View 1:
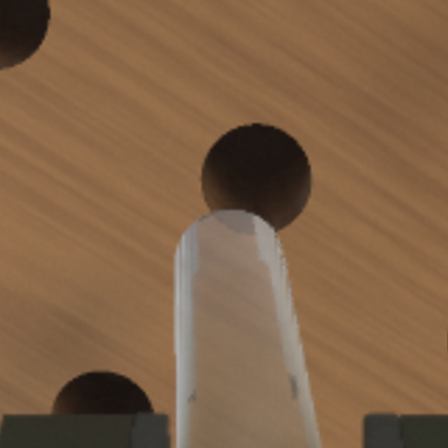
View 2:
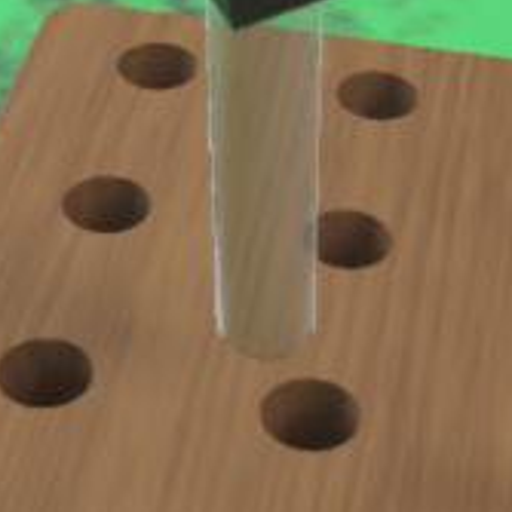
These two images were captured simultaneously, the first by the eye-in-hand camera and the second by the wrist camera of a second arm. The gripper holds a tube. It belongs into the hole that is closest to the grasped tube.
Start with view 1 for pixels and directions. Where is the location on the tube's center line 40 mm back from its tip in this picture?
(245, 415)

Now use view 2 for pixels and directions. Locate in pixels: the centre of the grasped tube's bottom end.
(266, 326)

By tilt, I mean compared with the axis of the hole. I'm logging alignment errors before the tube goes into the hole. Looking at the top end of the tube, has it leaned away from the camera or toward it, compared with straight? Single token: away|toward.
toward

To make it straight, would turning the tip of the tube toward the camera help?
Yes

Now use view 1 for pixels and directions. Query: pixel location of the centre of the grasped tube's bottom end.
(229, 260)

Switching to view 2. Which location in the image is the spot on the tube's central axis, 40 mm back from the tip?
(264, 60)

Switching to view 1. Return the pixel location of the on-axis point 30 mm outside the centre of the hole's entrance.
(252, 243)

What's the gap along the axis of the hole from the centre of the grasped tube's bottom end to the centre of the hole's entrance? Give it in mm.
14 mm

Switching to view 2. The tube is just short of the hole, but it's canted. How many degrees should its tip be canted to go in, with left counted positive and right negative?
+3°

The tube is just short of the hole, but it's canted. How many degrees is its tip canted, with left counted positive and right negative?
-3°

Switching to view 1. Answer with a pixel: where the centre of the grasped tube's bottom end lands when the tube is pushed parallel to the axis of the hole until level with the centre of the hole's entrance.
(232, 229)

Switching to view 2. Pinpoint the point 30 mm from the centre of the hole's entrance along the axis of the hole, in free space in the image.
(327, 225)

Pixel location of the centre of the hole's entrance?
(310, 414)

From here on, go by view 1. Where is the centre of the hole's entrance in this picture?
(256, 180)

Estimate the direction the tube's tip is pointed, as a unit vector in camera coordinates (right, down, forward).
[-0.04, -0.48, 0.88]

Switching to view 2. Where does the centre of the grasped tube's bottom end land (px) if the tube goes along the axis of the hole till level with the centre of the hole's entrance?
(260, 410)
